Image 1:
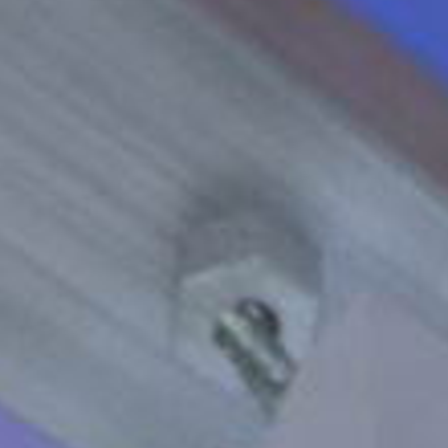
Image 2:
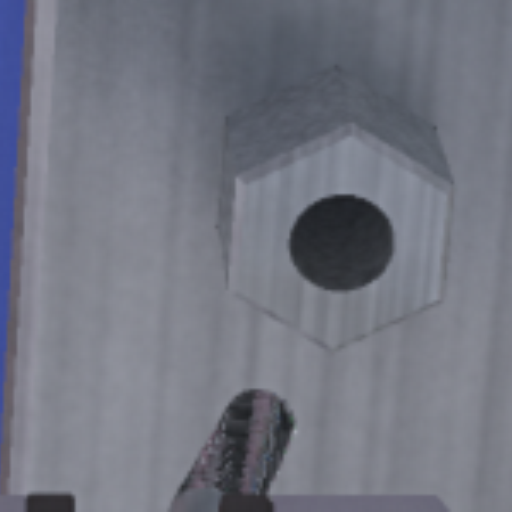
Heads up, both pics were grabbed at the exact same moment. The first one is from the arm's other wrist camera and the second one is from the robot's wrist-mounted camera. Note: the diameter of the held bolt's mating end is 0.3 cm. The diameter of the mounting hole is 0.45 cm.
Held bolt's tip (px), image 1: (235, 323)
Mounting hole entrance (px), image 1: (246, 329)
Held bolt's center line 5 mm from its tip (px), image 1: (262, 363)
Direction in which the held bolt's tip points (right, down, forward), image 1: [-0.38, -0.38, 0.84]
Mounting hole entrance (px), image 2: (341, 243)
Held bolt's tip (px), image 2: (259, 423)
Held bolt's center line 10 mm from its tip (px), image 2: (219, 500)
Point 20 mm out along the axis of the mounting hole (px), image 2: (399, 483)
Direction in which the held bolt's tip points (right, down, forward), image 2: [0.23, -0.05, 0.97]
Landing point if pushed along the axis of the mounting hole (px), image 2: (244, 328)
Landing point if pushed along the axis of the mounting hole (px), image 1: (235, 253)
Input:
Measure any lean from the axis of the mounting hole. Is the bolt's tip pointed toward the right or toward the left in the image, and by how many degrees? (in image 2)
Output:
Toward the right, 11°
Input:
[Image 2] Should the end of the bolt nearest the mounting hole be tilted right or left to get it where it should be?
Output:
left
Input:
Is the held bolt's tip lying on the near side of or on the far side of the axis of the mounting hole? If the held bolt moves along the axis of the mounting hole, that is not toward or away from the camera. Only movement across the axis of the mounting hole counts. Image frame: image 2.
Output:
Far side
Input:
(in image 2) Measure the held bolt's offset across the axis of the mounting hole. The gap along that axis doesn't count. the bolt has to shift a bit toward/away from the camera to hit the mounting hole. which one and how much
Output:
toward, 3.1 mm
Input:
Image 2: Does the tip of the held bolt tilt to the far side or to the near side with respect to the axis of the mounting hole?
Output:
Far side
